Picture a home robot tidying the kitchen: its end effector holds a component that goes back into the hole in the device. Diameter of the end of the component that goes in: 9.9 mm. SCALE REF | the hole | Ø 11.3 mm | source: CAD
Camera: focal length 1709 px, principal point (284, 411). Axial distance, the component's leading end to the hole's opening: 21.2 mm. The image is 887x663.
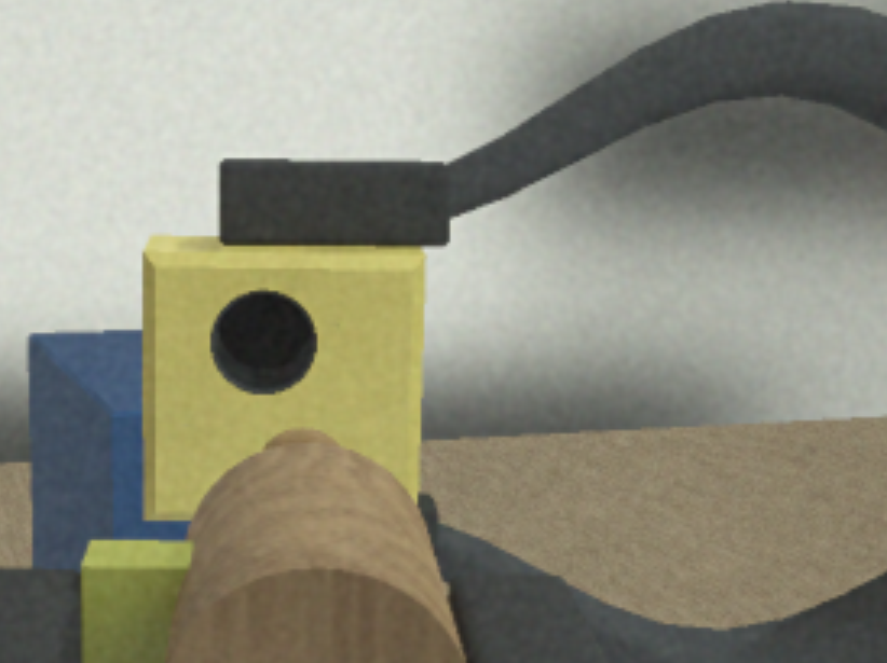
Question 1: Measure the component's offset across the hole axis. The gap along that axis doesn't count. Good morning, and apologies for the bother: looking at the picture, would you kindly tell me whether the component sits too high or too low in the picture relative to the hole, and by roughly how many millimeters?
Too low, by 9.7 mm

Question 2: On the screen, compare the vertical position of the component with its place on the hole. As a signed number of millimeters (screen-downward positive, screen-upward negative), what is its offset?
+9.7 mm

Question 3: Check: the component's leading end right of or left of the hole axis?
Right

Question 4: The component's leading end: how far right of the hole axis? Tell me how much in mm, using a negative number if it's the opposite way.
4.2
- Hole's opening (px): (263, 342)
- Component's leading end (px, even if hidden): (302, 472)
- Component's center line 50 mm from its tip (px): (312, 644)
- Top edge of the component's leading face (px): (302, 428)
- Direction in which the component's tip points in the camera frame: [-0.01, -0.23, 0.97]
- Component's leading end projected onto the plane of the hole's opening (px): (299, 424)
